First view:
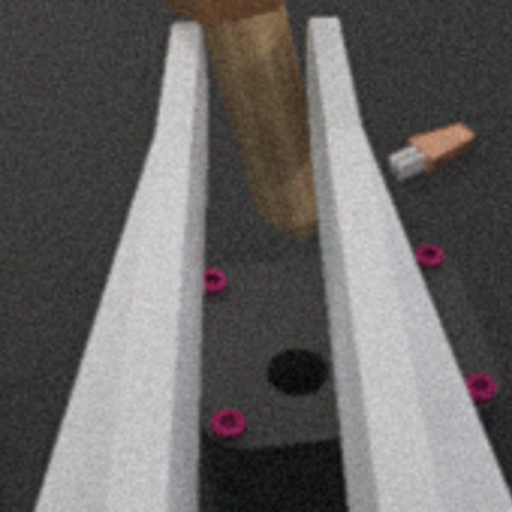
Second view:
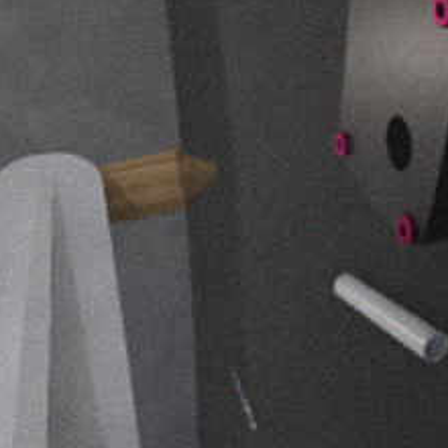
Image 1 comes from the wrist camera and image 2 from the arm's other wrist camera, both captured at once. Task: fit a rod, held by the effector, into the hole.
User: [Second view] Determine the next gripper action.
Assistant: Tilt the rod's rear end 7° up in the image and 9° toward the camera, pivoting on its tip. Move the rod 1.4 mm up in the image and 3.1 mm away from the camera. Then push it straight in.
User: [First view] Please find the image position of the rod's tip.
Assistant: [302, 234]
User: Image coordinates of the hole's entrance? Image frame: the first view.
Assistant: [297, 371]
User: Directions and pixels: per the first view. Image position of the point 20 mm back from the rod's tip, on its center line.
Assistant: [277, 143]
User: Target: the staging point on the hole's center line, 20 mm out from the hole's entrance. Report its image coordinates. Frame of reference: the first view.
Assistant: [297, 310]
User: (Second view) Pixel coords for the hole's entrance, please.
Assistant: [398, 143]
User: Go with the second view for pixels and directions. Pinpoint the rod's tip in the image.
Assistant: [215, 171]
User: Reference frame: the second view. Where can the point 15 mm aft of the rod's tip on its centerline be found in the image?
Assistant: [144, 187]
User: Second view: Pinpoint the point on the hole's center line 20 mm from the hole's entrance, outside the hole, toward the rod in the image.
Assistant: [318, 152]
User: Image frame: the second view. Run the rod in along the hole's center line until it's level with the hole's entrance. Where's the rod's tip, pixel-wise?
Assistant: [405, 148]
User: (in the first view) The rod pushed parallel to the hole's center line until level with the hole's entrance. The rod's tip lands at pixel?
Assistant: [302, 384]
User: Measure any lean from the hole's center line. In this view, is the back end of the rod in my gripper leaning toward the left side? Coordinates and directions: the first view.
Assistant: Yes
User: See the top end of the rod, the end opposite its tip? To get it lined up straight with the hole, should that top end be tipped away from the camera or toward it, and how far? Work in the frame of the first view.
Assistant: Toward the camera, 2 degrees.
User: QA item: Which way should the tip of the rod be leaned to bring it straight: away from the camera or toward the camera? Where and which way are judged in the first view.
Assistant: The tip should be leaned 2° away from the camera.
